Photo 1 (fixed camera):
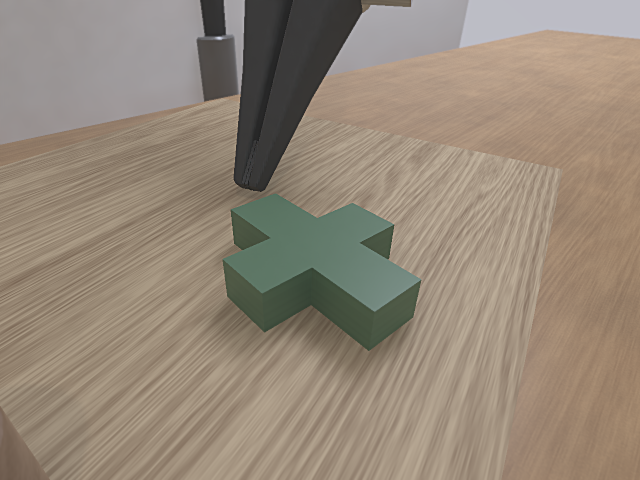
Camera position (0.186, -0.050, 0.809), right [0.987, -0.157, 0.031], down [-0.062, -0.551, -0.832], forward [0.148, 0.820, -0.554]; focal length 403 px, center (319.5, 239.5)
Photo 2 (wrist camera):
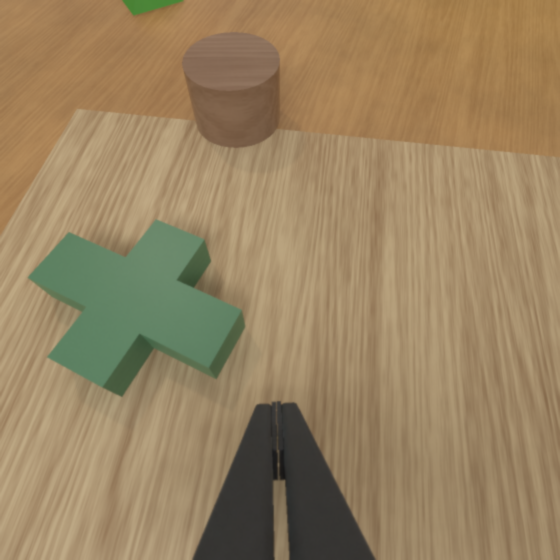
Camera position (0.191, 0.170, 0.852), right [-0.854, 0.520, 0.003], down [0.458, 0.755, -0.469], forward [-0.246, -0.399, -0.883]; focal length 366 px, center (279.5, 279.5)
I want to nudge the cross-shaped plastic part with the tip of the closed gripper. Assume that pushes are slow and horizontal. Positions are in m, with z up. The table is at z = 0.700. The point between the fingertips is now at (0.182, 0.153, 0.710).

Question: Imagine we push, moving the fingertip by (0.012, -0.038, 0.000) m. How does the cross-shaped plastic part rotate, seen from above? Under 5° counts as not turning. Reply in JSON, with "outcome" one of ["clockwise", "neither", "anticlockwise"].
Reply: {"outcome": "neither"}

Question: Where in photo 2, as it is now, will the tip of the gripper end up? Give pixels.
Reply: (202, 346)

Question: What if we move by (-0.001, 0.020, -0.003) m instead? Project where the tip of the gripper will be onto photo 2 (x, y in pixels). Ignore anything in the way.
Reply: (307, 465)
